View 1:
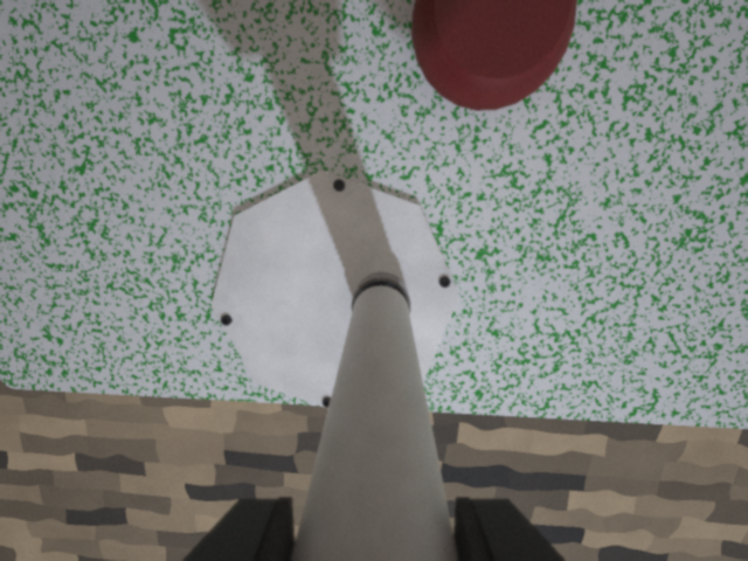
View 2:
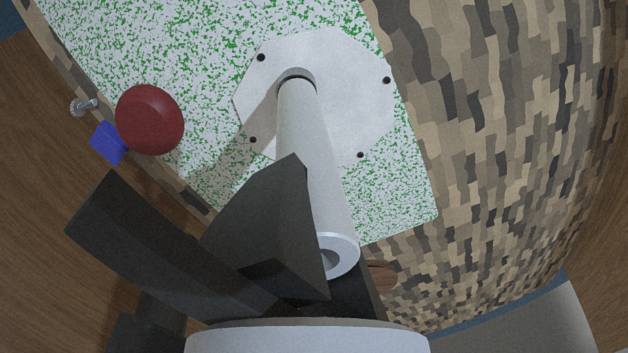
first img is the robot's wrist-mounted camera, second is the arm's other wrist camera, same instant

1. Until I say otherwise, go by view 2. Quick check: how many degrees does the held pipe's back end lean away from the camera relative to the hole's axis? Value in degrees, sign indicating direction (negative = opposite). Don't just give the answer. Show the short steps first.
If it were straight, the held pipe would be seen about 24° from end-on
It's seen about 22° from end-on
Its back end leans 24 - 22 = 2° toward the camera, so its tip points away from the camera
=> -2

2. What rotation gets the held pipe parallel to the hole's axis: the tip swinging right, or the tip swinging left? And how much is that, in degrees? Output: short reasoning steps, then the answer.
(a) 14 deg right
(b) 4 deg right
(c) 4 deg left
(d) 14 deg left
Tip at [297, 96]
50 mm back along its center line: [301, 129]
If it were straight, that would be at [295, 133]
The difference has a component of 5.7 px right
At about 1.82 px/mm, that's 5.7 / 1.82 = 3.1 mm
Its back end leans asin(3.1 / 50) = 4° that way, so its tip points left
=> b

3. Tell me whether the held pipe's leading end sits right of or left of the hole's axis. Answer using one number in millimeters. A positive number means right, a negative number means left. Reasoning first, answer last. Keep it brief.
Tip at [297, 96], hole at [296, 93]
Gap along the axis ≈ 5.8 mm
Pushed straight in, it lands at [297, 93]
Its miss has a component of 1.1 px right
Scale that way ≈ 1.38 px/mm
Offset = 1.1 / 1.38 = 0.8 mm
=> 0.8

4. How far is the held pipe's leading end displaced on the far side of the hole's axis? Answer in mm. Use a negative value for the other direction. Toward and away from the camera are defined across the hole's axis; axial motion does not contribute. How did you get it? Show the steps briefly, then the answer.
View 2: tip at [297, 96], hole at [296, 93]
View 1: tip at [380, 312], hole at [381, 307]
Let g be the gap along the axis, d the offset away from view 2's camera, and s the offset to the right in view 2
s ≈ 0.8 mm
In view 2 it looks 1.9 mm out along the axis: 0.4 g + 0.92 d = 1.9
In view 1 it looks 2.6 mm out along the axis: 0.29 g - 0.53 d + 0.8 s = 2.6
Solving: g = 5.9 mm, d = -0.5 mm
=> -0.5

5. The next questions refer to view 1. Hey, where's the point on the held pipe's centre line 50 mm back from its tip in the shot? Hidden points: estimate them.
[379, 368]

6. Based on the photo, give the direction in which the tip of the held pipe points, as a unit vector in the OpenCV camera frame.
[0.03, -0.28, 0.96]

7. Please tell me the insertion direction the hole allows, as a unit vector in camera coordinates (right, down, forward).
[0.03, -0.21, 0.98]

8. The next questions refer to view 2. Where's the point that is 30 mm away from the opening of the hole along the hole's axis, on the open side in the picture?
[295, 112]

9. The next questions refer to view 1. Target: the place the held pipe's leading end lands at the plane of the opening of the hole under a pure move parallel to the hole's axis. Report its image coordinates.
[380, 309]
